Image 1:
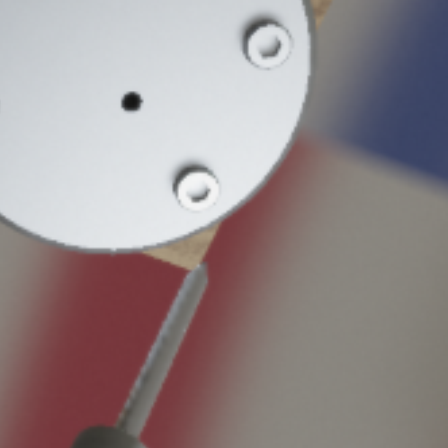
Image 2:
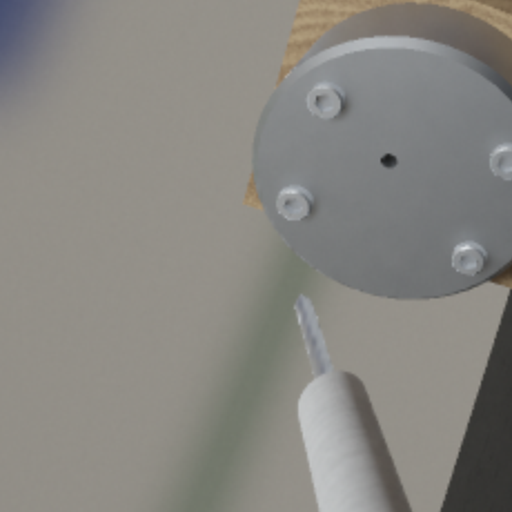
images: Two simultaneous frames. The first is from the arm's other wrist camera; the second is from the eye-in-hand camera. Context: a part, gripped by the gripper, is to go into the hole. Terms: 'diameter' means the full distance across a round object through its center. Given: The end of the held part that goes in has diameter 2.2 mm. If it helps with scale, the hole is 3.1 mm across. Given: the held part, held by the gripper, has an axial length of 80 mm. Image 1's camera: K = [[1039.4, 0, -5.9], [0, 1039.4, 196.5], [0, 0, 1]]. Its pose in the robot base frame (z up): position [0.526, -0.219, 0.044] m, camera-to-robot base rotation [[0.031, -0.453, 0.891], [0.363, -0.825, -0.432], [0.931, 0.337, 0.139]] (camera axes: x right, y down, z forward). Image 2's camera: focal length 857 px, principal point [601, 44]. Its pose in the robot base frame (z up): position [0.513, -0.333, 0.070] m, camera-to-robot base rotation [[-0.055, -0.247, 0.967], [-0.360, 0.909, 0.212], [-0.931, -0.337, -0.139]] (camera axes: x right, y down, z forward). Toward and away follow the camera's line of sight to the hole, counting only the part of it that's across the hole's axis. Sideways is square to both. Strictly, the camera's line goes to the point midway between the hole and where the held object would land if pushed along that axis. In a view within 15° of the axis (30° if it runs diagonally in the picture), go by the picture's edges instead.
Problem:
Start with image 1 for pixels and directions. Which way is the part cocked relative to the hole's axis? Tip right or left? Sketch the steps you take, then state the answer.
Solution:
Tip at [204, 262]
20 mm back along its center line: [147, 387]
If it were straight, that would be at [252, 359]
The difference has a component of 107.7 px left
At about 11.64 px/mm, that's 107.7 / 11.64 = 9.3 mm
Its back end leans asin(9.3 / 20) = 28° that way, so its tip points right
Answer: Right

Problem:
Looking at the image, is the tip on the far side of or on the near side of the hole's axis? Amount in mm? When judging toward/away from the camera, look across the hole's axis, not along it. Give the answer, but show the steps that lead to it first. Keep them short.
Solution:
Image 1: tip at [204, 262], hole at [131, 102]
Image 2: tip at [300, 295], hole at [389, 161]
Let g be the gap along the axis, d the offset away from image 1's camera, and s the offset to the right in image 1
s ≈ -0.7 mm
In image 1 it looks 18.1 mm out along the axis: 0.3 g + 0.95 d + 0.01 s = 18.1
In image 2 it looks 20.9 mm out along the axis: 0.52 g - 0.5 d + 0.69 s = 20.9
Solving: g = 45.6 mm, d = 4.7 mm
Answer: Far side, 4.7 mm
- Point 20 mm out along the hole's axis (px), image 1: [153, 145]
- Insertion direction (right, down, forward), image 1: [-0.01, -0.35, 0.94]
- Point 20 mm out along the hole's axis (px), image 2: [362, 219]
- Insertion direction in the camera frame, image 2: [-0.01, -0.35, 0.94]
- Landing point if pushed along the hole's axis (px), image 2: [378, 140]
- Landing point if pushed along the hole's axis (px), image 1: [140, 131]

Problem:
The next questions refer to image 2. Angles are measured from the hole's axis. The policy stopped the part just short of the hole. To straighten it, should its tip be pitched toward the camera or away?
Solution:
Its tip should be pitched toward the camera.

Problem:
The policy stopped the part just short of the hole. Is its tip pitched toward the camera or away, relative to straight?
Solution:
Its tip is pitched away from the camera.

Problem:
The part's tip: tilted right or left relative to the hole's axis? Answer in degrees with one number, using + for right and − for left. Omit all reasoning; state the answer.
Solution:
-16

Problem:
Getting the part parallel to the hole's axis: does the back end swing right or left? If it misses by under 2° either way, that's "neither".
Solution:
Left
